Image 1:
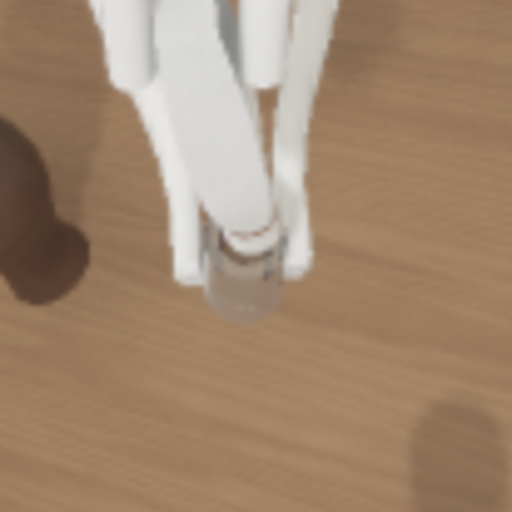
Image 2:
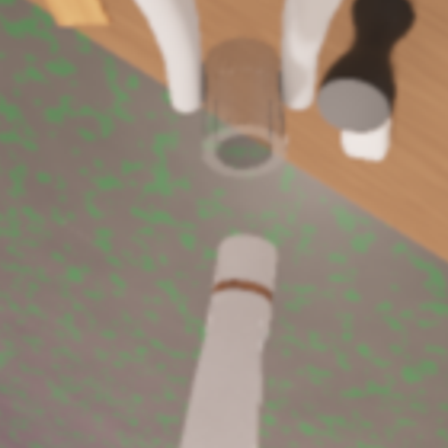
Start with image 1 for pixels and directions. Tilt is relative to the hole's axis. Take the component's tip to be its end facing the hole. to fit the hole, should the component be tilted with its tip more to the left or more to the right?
left

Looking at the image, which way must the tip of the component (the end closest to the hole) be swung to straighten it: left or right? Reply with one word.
left

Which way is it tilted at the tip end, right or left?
right

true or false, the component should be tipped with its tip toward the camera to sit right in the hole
true

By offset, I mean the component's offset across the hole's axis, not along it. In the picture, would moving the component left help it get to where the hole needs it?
Yes

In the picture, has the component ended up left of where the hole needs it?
No

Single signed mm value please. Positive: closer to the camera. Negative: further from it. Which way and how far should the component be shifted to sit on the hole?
-6

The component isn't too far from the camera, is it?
No, it isn't.
